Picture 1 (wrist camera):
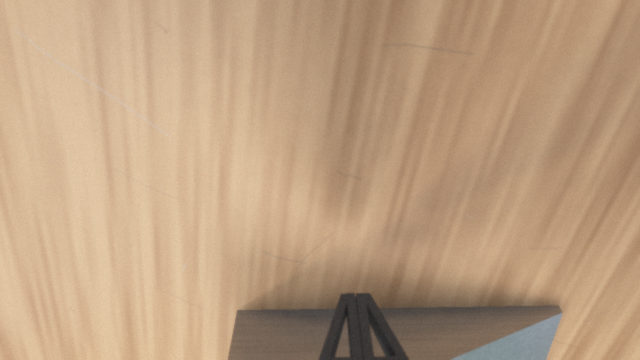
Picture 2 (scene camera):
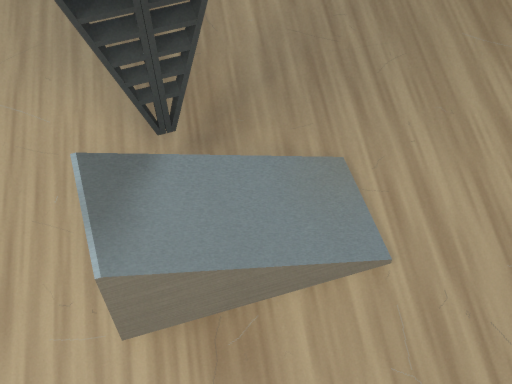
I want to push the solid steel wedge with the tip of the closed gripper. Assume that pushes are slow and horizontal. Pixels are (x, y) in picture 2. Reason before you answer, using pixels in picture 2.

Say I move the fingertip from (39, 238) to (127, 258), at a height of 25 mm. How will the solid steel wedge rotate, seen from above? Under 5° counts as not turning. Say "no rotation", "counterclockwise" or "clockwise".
Center of mass: (199, 232)
Looking along the push, its line passes 21 mm right of the center of mass.
Pushing on the right turns it counterclockwise.
Answer: counterclockwise
